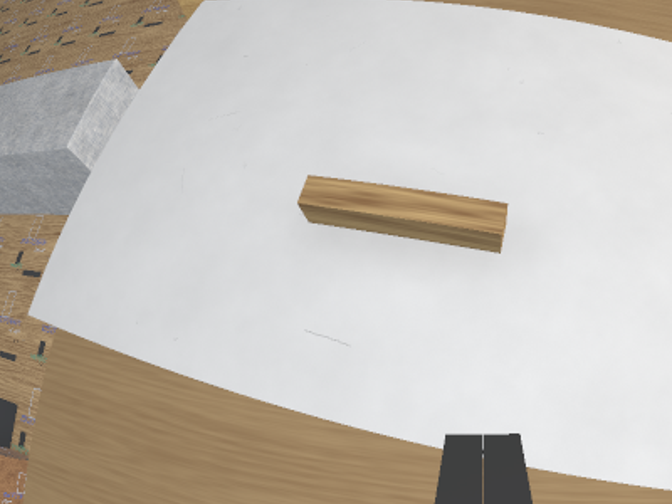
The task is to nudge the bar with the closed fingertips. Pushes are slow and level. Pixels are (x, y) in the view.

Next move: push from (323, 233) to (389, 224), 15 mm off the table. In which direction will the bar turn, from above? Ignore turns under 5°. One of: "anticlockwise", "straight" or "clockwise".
straight
